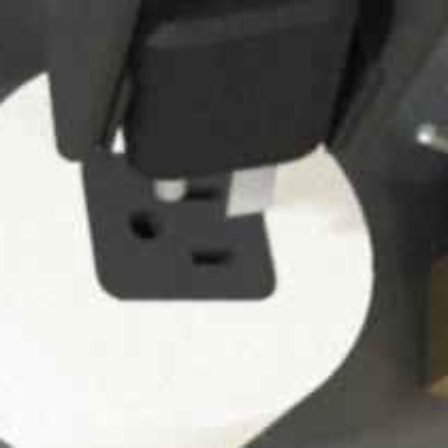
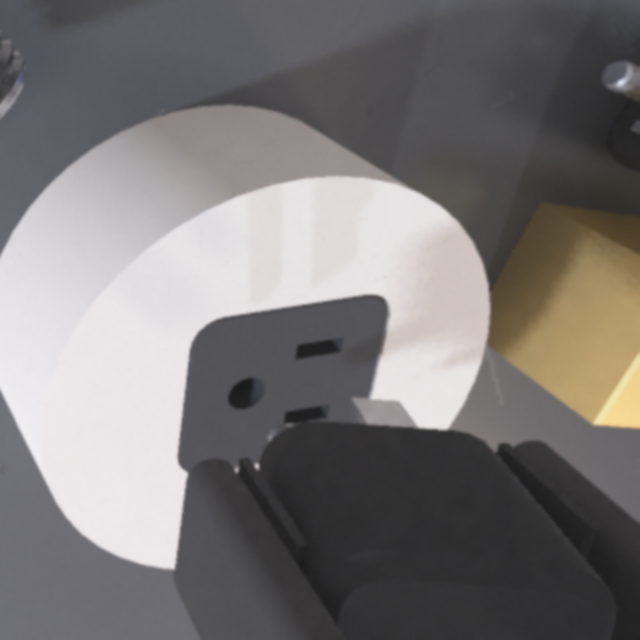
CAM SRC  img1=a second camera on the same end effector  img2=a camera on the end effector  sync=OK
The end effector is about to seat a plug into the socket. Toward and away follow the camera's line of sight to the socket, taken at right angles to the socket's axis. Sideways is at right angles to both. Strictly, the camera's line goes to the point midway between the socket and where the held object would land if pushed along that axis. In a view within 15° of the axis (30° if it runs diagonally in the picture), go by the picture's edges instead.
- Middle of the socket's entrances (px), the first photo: (178, 224)
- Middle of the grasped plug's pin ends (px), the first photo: (207, 185)
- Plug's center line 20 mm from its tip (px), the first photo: (218, 89)
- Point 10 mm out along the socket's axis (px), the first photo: (203, 189)
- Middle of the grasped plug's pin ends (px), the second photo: (327, 438)
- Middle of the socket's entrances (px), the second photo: (282, 387)
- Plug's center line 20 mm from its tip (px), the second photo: (377, 529)
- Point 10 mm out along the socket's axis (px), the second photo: (321, 429)
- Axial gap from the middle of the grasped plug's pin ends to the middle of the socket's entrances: 11.7 mm
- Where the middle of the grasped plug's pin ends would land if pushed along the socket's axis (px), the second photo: (281, 389)
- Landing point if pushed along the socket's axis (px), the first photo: (178, 226)
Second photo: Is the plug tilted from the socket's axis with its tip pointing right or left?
Right
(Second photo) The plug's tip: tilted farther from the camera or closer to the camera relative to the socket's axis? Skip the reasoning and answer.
Farther
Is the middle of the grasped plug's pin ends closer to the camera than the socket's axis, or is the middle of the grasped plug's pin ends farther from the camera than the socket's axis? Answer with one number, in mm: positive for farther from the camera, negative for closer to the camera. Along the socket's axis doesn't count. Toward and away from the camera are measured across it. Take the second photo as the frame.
0.3
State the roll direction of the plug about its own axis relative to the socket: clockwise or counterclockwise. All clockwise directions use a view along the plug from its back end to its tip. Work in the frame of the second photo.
Clockwise
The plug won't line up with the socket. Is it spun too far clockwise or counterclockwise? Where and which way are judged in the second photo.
It's spun 3° too far clockwise.
